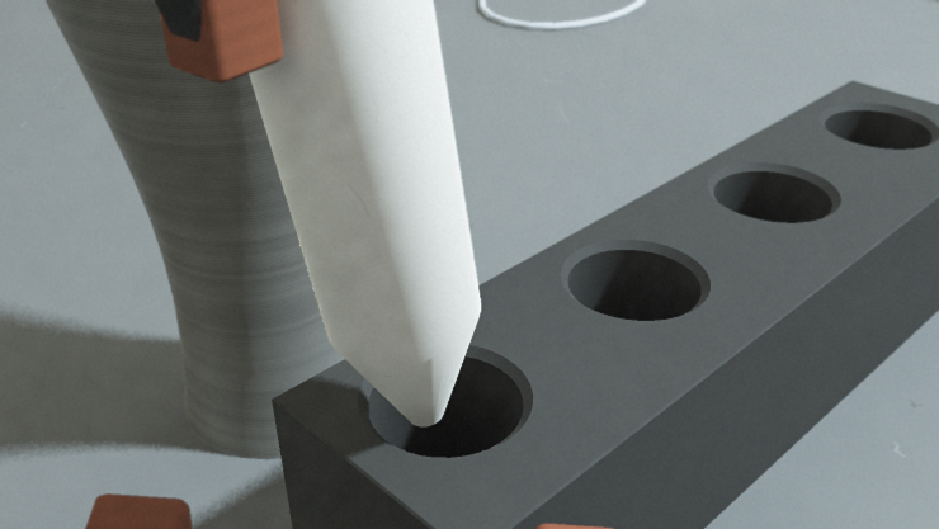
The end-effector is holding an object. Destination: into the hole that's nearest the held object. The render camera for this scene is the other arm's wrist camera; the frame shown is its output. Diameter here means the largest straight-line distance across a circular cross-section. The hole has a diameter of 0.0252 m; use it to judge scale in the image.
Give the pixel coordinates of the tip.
[425, 413]
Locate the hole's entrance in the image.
[445, 395]
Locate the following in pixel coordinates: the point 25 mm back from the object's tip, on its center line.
[396, 286]
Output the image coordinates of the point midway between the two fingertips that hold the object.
[337, 22]
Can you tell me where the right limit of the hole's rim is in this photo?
[523, 393]
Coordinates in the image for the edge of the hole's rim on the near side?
[447, 450]
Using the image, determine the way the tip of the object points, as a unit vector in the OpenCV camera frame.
[0.15, 0.77, 0.62]
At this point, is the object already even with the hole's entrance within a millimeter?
yes
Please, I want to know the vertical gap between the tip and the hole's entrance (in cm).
0.05
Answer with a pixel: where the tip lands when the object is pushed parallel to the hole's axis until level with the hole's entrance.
[426, 416]
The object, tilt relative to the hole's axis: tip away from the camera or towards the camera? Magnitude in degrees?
3° away
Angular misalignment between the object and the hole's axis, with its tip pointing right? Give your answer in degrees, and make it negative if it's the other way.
8
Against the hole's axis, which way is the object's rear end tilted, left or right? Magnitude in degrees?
8° left
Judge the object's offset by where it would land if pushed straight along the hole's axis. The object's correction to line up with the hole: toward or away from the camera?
Away
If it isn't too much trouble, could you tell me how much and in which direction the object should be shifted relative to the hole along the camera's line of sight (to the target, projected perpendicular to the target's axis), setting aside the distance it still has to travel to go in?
4.8 mm away from the camera
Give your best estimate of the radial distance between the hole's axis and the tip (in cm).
0.58
